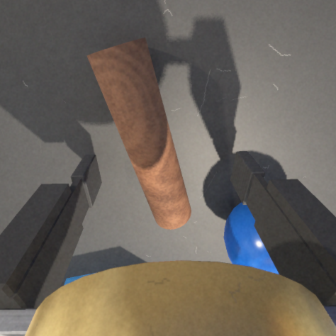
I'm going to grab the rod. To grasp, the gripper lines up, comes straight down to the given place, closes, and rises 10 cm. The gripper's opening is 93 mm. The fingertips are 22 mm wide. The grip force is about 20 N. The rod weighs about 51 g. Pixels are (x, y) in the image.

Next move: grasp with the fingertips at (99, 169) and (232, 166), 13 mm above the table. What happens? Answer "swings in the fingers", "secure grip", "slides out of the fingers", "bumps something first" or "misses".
secure grip
